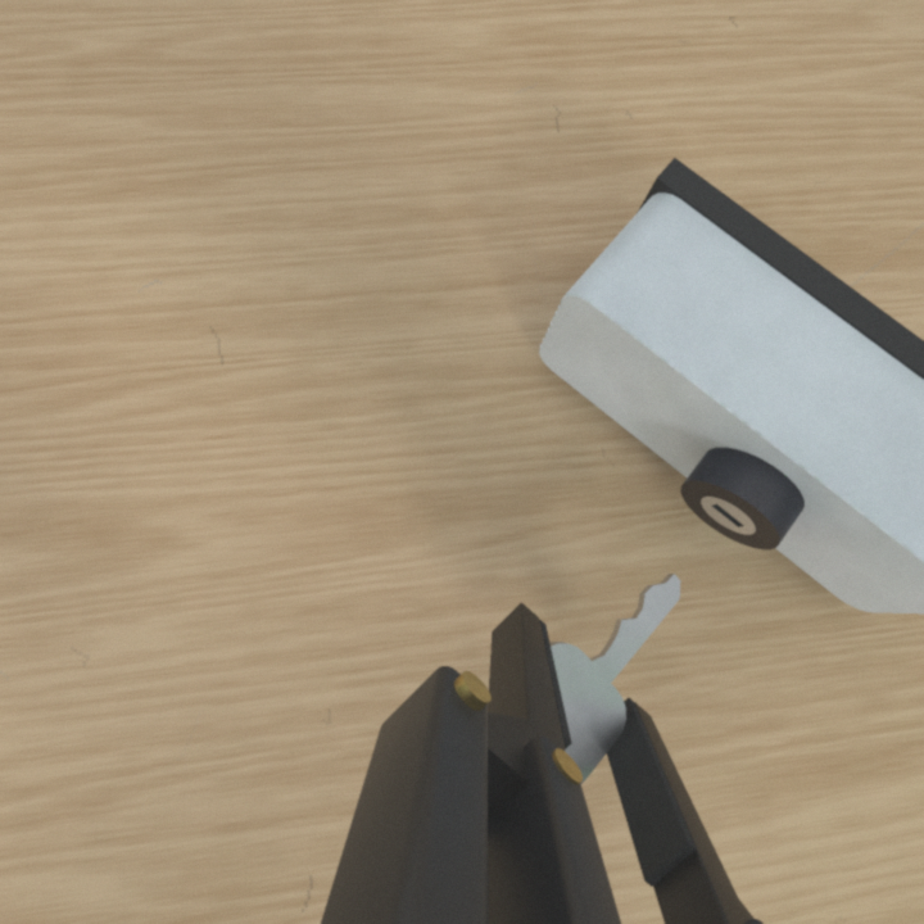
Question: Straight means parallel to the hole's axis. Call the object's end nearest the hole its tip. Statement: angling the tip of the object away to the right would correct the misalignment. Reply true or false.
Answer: false
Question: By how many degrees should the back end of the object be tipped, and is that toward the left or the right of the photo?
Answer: 3°, toward the right.
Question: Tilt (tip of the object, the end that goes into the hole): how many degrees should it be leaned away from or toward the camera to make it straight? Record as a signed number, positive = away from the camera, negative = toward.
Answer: -9°
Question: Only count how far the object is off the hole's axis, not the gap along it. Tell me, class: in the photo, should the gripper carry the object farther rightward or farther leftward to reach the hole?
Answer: It should carry it farther rightward.
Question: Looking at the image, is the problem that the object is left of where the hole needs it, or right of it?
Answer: It's left of it.
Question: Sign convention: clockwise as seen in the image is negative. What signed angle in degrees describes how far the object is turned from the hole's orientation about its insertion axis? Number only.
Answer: -11
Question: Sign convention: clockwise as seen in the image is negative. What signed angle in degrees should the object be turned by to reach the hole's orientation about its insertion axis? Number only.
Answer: 11
